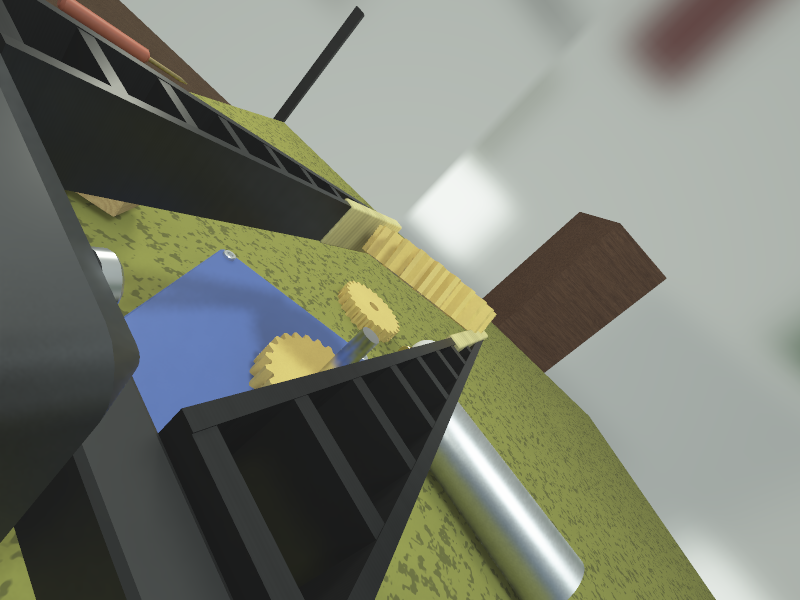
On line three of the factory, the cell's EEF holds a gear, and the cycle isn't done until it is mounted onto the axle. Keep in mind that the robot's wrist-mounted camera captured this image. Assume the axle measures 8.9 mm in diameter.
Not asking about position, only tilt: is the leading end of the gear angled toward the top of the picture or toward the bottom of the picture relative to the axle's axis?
down
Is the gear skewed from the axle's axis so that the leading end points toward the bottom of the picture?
yes
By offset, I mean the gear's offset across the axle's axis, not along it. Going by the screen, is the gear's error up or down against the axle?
The error is down on the screen.
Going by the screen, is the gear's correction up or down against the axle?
The correction is up on the screen.
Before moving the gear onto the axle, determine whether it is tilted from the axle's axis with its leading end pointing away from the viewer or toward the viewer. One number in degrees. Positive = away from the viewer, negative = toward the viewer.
-14
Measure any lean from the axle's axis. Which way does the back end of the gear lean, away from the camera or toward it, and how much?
Away from the camera, 14 degrees.
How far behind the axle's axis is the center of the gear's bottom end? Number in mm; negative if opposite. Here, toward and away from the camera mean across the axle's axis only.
-0.9
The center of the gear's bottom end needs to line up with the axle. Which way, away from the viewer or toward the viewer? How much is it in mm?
0.9 mm away
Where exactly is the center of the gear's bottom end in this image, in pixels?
(419, 293)
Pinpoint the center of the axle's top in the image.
(371, 335)
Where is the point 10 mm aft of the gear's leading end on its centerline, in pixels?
(435, 272)
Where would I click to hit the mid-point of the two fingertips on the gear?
(424, 288)
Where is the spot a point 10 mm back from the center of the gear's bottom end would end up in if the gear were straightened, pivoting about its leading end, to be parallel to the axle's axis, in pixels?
(437, 275)
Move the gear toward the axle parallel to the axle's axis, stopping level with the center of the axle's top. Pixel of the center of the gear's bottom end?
(372, 338)
